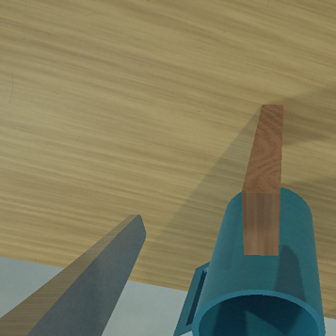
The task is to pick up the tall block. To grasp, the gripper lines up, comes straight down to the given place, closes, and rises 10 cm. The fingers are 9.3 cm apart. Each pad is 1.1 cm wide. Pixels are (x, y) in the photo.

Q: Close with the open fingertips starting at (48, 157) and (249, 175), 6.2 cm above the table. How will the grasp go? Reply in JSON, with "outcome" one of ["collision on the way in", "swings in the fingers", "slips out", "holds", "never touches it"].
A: {"outcome": "collision on the way in"}
